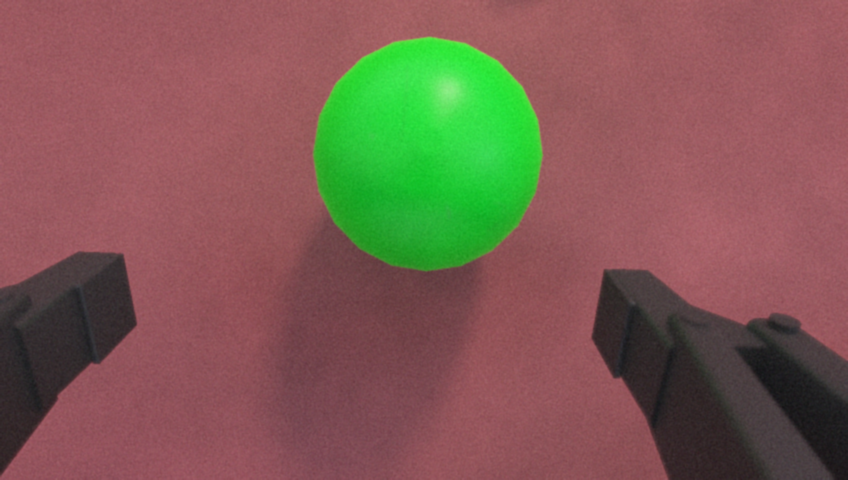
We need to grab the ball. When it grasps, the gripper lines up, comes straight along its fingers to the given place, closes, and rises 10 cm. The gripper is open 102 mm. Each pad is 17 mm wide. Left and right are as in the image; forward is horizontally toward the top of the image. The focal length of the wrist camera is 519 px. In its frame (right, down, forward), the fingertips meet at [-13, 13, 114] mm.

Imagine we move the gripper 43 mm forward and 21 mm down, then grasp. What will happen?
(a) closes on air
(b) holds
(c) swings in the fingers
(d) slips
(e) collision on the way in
b
